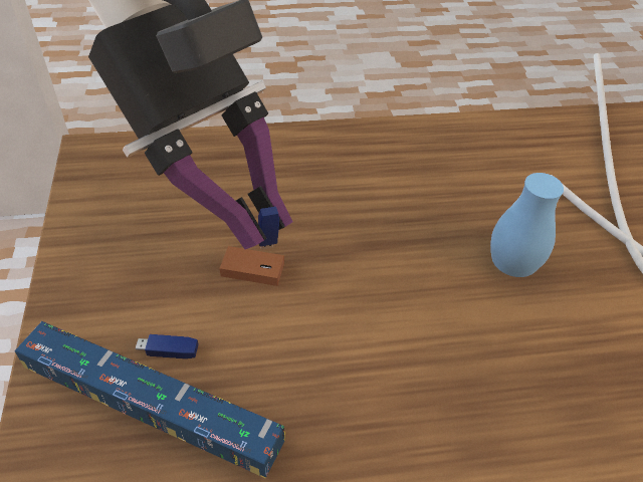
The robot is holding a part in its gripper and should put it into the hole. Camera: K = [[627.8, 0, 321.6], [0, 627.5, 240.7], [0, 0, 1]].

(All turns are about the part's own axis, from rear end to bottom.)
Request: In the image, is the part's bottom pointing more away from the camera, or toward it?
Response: away
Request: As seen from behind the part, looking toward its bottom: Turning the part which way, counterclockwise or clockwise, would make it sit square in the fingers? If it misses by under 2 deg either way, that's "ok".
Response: counterclockwise
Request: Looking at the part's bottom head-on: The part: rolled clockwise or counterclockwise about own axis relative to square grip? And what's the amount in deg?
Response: counterclockwise, 26 deg
